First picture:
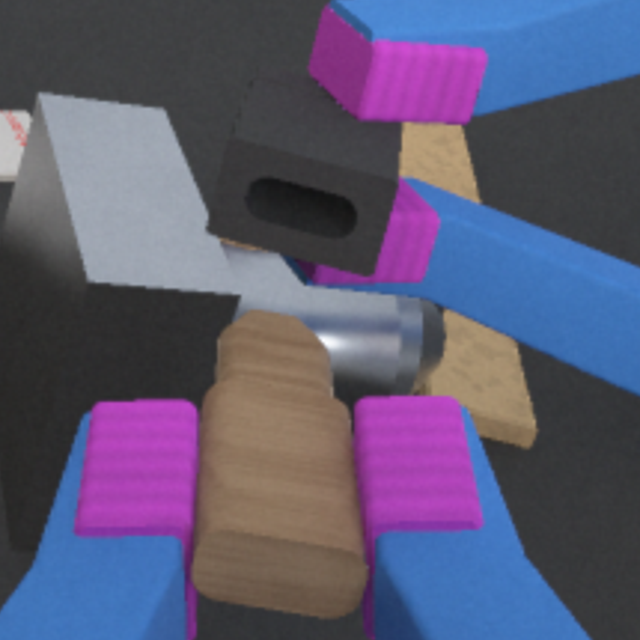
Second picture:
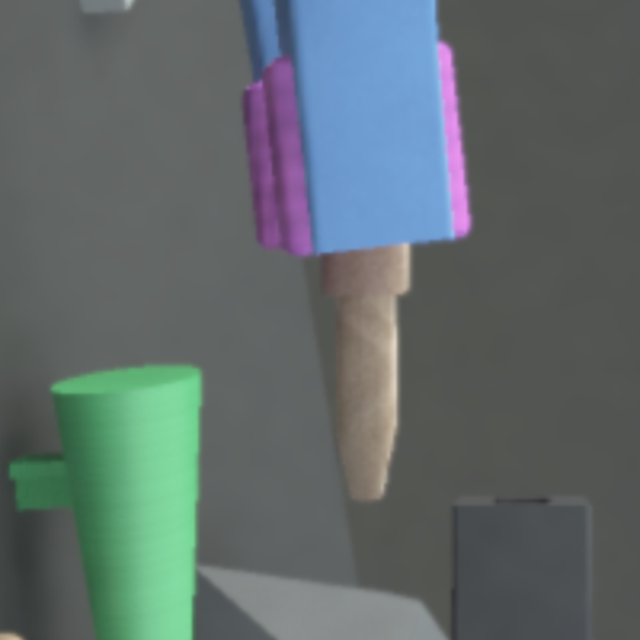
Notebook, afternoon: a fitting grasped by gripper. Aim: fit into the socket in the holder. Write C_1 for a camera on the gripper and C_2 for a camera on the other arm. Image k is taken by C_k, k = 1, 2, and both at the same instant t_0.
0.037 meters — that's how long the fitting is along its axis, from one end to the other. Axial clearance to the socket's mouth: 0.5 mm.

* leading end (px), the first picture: [272, 322]
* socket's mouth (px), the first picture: [300, 208]
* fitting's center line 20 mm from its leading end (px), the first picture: [275, 441]
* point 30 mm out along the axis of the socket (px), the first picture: [265, 363]
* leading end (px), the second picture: [367, 493]
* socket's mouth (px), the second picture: [521, 500]
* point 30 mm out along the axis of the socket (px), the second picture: [521, 143]
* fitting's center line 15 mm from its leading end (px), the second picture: [366, 312]
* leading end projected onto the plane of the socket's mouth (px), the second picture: [367, 500]
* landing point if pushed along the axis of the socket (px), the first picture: [273, 320]
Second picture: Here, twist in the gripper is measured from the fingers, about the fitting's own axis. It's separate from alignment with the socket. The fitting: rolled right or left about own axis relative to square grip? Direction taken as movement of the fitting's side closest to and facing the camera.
left
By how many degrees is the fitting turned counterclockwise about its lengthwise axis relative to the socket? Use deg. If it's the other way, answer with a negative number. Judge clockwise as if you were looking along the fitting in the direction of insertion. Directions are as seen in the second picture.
1.5
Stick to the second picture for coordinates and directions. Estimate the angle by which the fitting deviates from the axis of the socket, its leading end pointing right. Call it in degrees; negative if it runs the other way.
0.7
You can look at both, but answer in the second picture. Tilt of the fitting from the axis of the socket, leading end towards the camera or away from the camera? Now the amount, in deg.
7.5 degrees away
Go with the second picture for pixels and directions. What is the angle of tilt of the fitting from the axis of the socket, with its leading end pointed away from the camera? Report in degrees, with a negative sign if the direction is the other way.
7.5
